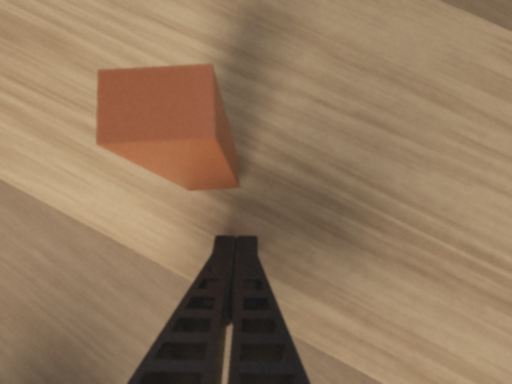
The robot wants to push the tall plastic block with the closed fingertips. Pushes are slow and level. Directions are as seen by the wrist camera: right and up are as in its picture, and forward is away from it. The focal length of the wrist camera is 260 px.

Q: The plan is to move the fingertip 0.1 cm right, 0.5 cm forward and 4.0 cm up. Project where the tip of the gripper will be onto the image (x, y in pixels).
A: (238, 166)

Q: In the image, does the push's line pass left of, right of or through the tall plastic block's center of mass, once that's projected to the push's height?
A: Right of it

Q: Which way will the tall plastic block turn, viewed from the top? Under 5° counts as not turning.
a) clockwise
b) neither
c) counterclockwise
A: c
